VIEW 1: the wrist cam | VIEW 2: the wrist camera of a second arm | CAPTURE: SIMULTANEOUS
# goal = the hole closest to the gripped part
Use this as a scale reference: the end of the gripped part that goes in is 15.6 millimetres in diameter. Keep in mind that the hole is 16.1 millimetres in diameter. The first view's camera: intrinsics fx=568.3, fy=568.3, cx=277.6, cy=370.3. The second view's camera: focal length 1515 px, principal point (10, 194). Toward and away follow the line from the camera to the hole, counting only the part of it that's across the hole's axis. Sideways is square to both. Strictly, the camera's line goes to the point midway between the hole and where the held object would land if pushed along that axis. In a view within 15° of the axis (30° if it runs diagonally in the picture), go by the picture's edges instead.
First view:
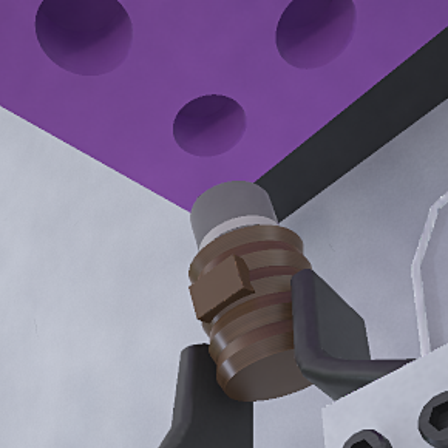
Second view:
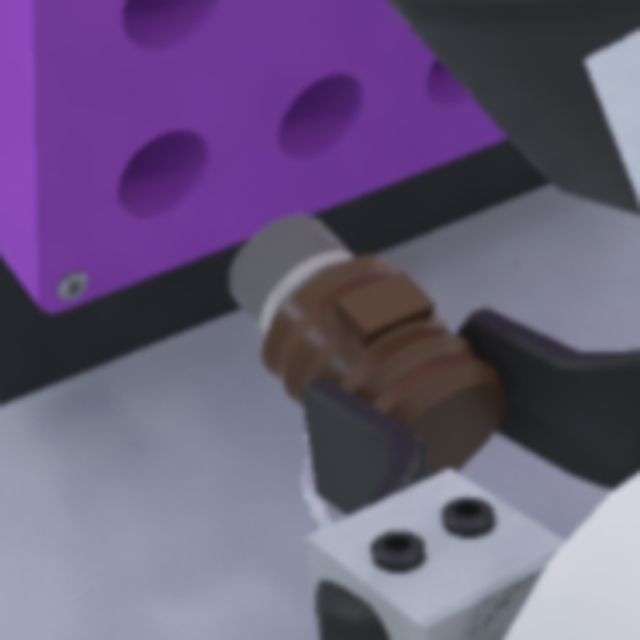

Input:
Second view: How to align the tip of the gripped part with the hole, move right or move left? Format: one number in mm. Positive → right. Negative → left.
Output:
-4

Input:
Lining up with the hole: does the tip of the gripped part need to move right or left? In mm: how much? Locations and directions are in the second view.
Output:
4 mm left

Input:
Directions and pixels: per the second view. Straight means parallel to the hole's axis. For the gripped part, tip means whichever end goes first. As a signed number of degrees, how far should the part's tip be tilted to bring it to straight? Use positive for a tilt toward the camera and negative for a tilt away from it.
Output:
-2.0°

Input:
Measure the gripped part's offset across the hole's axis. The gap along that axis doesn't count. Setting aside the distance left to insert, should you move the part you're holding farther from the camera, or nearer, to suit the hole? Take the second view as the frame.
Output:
Farther

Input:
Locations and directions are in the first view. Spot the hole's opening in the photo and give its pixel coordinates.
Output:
(210, 127)

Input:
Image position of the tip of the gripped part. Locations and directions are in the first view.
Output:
(229, 209)

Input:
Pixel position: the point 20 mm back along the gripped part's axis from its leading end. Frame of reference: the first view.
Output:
(257, 297)

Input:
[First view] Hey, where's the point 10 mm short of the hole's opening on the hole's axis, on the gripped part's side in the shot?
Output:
(220, 161)

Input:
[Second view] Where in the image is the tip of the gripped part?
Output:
(275, 257)

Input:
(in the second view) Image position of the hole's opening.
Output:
(164, 175)

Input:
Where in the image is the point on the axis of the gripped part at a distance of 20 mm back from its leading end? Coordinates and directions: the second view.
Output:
(363, 356)

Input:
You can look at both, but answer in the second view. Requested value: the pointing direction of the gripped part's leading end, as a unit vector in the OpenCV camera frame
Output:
[-0.45, -0.61, 0.65]

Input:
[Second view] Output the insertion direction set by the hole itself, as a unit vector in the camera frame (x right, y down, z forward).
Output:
[-0.45, -0.57, 0.68]

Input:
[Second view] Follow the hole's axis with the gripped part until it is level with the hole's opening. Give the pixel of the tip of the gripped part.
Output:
(173, 150)

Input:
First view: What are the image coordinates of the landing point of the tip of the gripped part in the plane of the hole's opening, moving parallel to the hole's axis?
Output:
(201, 112)
